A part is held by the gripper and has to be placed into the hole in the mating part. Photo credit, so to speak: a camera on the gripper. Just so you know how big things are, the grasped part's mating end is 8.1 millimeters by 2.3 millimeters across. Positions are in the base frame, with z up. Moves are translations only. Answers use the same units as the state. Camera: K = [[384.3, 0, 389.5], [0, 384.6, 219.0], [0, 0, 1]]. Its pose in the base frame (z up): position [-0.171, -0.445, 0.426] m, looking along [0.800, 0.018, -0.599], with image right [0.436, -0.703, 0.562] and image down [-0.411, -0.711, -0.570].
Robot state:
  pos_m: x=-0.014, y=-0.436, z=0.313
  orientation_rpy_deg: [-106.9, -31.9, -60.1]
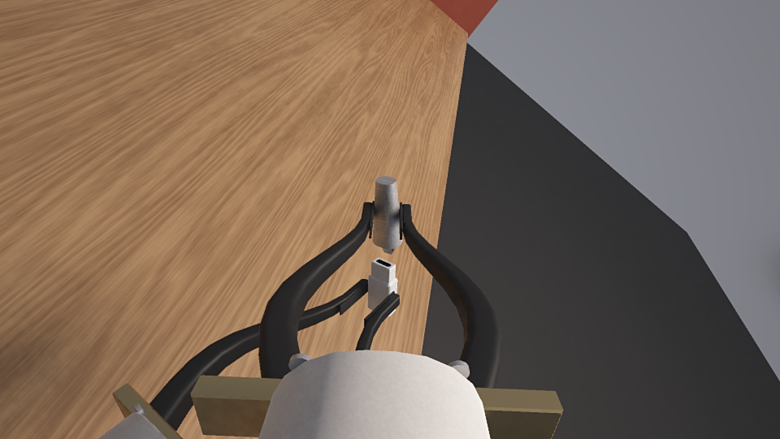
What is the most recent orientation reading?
[-106.9, -31.9, -60.1]
